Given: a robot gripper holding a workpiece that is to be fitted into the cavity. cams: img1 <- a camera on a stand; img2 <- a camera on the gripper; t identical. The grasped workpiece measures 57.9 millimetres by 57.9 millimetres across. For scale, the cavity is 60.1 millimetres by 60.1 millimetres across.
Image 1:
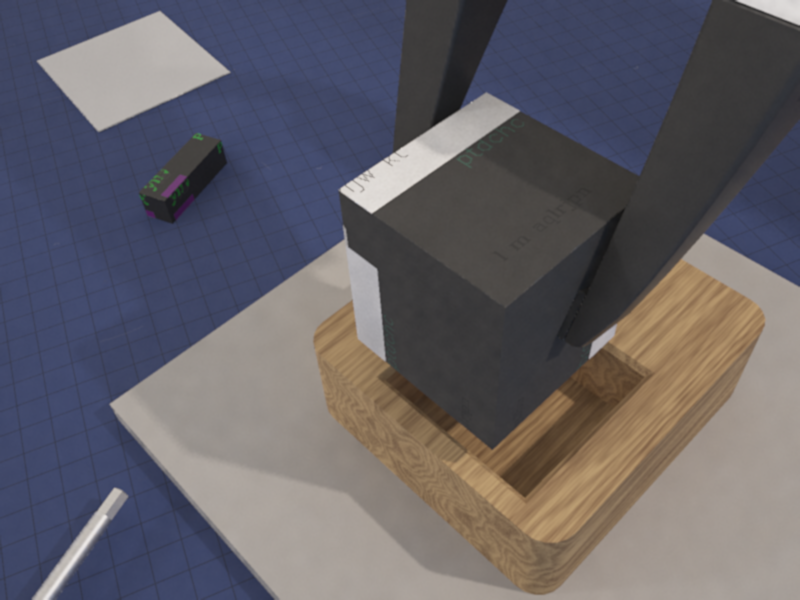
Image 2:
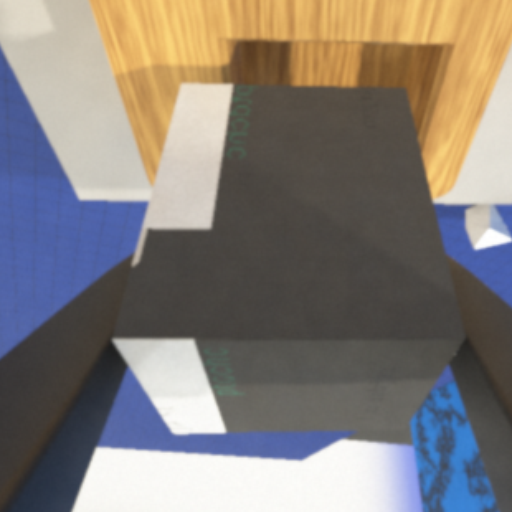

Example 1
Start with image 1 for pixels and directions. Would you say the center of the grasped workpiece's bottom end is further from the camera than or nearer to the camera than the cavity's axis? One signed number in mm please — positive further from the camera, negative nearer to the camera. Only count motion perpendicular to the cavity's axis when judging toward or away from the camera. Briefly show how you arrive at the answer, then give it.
Image 1: leading end at (485, 337), cavity at (514, 375)
Image 2: leading end at (293, 159), cavity at (329, 125)
Let g be the gap along the axis, d the offset away from image 1's camera, and s the offset to the right in image 1
s ≈ -10.4 mm
In image 1 it looks 10.8 mm out along the axis: 0.57 g + 0.82 d + 0.03 s = 10.8
In image 2 it looks 9.6 mm out along the axis: 0.71 g - 0.6 d - 0.37 s = 9.6
Solving: g = 12.3 mm, d = 5.0 mm
Answer: 5.0
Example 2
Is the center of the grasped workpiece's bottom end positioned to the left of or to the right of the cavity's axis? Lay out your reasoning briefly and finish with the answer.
Leading end at (485, 337), cavity at (514, 375)
Gap along the axis ≈ 12.3 mm
Pushed straight in, it lands at (483, 360)
Its miss has a component of 31.7 px to the left
Scale that way ≈ 3.06 px/mm
Offset = 31.7 / 3.06 = 10.4 mm
Answer: left
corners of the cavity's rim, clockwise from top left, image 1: (384, 376), (505, 277), (646, 373), (525, 495)
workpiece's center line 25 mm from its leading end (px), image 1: (488, 286)
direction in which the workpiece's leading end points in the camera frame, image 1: [0.04, 0.65, 0.76]
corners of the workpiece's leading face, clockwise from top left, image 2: (181, 82), (405, 87), (376, 215), (208, 214)
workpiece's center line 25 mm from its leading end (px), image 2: (292, 230)
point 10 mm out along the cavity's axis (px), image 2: (331, 148)
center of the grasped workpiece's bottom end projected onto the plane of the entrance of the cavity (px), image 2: (294, 130)
